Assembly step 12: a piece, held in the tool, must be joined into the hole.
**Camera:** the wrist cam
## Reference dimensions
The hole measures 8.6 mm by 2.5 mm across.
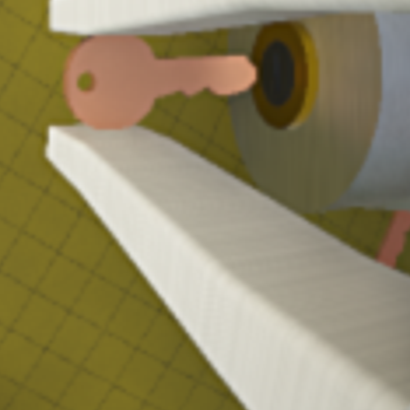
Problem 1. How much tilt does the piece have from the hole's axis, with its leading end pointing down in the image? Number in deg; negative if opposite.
0
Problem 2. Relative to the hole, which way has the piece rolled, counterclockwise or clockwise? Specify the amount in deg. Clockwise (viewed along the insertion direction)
Unclear from this view: somewhere between 17° clockwise and 24° counterclockwise. A closer look or another angle would help.
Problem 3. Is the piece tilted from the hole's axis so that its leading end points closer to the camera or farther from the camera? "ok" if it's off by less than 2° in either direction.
ok
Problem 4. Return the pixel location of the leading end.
(252, 74)
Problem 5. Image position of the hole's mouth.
(277, 73)
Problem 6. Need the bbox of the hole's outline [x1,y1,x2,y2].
[272, 52, 281, 93]
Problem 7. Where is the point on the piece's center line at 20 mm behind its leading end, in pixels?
(171, 78)
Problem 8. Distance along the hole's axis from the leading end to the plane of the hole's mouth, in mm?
7 mm
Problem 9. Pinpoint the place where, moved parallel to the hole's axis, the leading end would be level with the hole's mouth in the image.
(277, 73)
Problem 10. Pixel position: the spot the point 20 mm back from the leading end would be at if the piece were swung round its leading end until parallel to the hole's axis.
(171, 78)
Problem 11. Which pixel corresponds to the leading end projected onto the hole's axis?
(252, 74)
